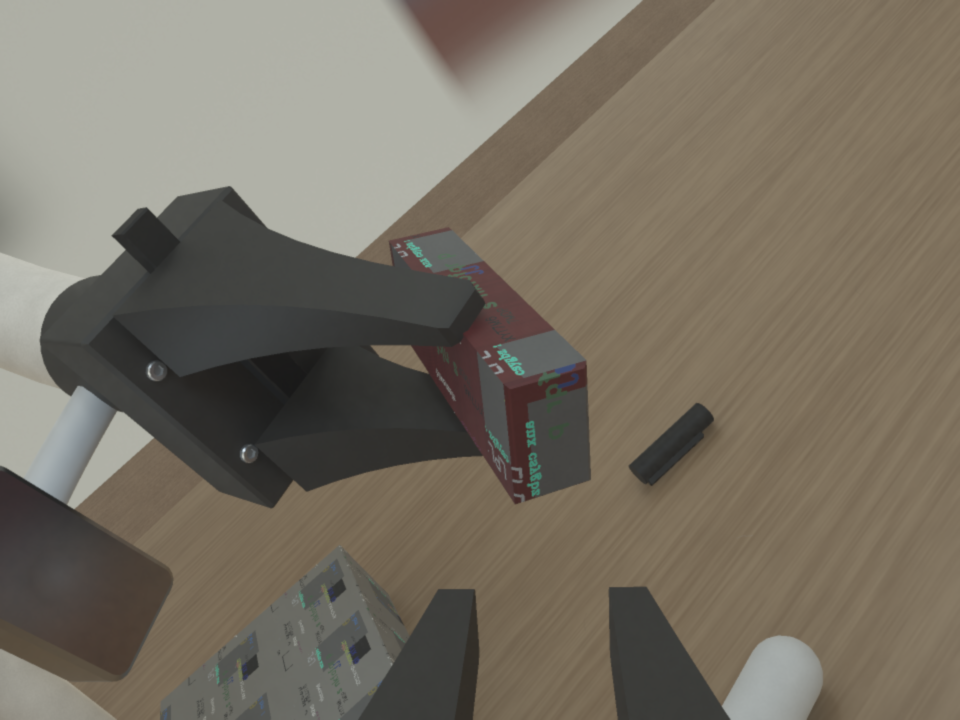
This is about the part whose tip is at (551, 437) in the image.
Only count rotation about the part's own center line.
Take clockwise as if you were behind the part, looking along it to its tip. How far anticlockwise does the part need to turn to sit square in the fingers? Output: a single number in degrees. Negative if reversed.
-27

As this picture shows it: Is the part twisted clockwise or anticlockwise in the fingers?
clockwise

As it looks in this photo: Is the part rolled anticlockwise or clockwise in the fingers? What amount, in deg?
clockwise, 27°
